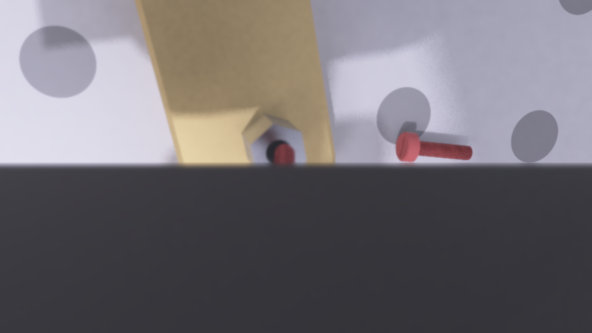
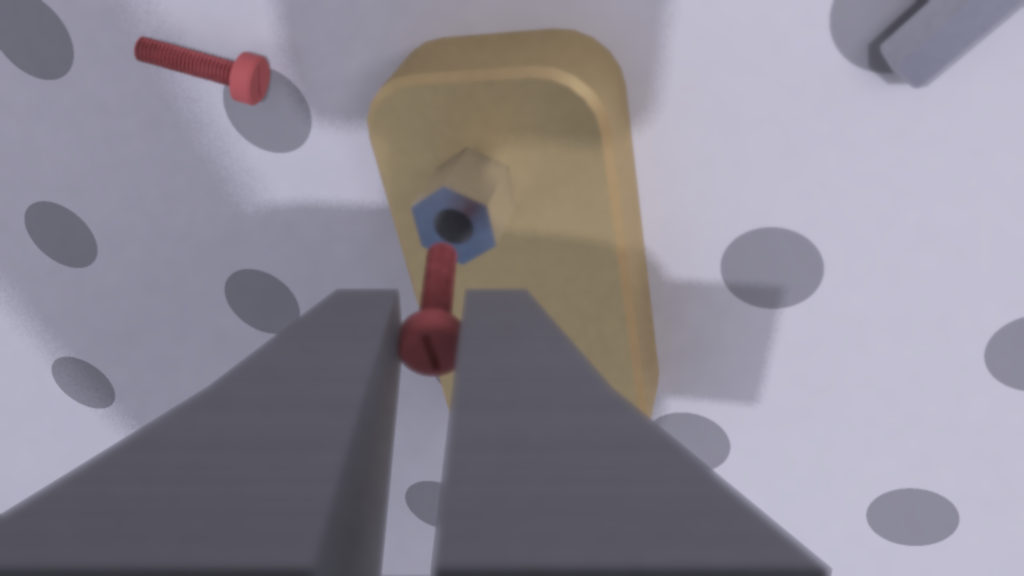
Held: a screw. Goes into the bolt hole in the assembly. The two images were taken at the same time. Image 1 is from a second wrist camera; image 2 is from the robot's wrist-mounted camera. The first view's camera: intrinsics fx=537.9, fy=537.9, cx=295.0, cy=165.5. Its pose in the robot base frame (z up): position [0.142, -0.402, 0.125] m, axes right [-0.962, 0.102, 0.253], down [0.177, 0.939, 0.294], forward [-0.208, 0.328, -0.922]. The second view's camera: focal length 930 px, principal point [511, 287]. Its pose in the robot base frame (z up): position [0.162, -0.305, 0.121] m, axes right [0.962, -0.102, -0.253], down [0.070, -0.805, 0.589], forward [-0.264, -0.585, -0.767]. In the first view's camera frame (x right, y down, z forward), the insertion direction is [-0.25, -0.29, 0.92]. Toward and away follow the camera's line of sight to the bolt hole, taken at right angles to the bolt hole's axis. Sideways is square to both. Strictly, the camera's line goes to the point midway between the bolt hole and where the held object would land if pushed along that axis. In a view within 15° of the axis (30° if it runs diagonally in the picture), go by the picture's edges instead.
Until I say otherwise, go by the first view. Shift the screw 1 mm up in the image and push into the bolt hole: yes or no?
No. That move goes the wrong way. Tilt the screw's rear end 15° right and 2° up in the image, pivoting on its leading end. Shift the screw 1 mm down in the image. Then guide it straight in.
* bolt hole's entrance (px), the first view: [279, 152]
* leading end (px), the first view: [285, 153]
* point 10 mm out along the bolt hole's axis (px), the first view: [291, 167]
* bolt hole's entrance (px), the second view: [453, 226]
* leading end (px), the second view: [442, 254]
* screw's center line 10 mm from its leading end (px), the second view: [436, 300]
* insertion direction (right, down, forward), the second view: [0.25, -0.59, 0.77]
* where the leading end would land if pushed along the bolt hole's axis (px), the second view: [453, 234]
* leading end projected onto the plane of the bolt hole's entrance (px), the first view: [279, 147]
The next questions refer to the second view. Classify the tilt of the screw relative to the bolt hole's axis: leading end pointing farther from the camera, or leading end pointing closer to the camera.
farther
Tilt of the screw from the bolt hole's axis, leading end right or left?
left
